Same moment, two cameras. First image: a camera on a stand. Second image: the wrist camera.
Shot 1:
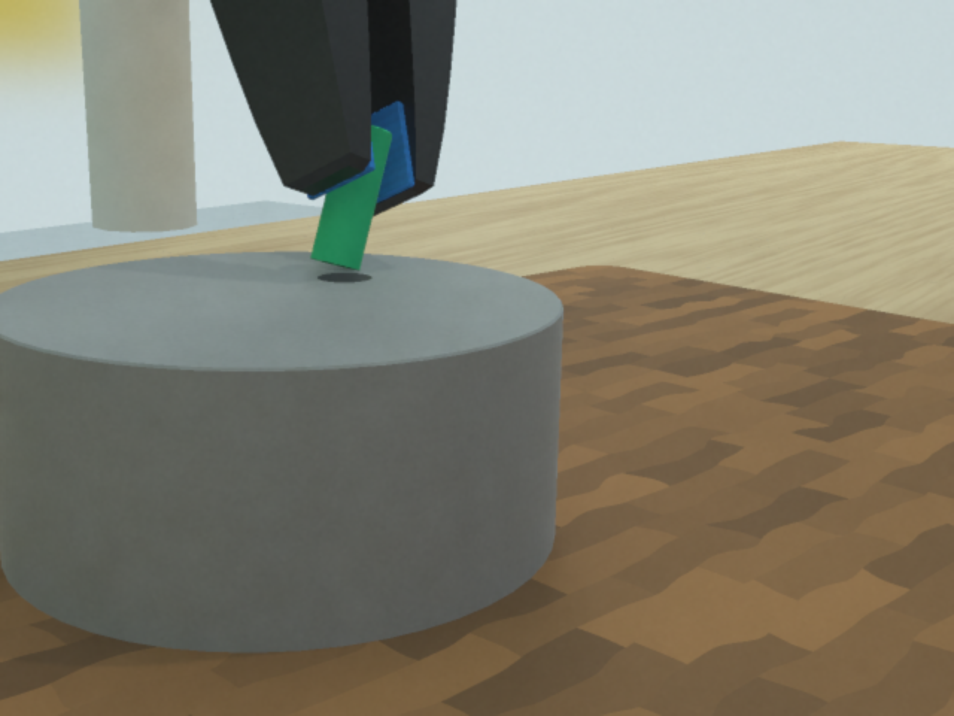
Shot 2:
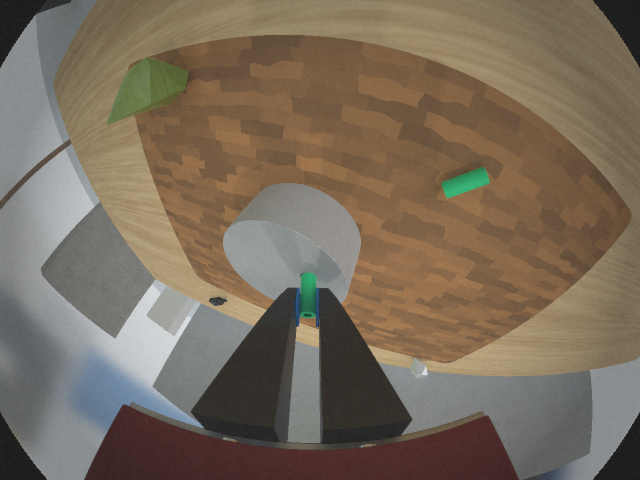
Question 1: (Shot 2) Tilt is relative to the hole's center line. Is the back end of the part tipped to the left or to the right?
right
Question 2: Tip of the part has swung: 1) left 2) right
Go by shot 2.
1
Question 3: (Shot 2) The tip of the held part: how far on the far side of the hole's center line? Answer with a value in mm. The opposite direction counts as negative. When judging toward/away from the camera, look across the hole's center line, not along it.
-4
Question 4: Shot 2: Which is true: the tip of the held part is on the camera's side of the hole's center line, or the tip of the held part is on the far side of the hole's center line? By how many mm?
camera's side, 4 mm
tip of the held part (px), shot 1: (335, 264)
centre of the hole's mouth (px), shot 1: (344, 277)
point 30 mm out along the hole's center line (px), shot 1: (343, 102)
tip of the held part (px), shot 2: (308, 276)
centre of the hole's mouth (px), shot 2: (307, 277)
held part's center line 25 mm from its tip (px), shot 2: (307, 315)
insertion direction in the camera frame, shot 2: [0.31, -0.68, 0.66]
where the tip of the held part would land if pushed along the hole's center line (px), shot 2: (309, 274)
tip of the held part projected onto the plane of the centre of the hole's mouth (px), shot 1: (335, 273)
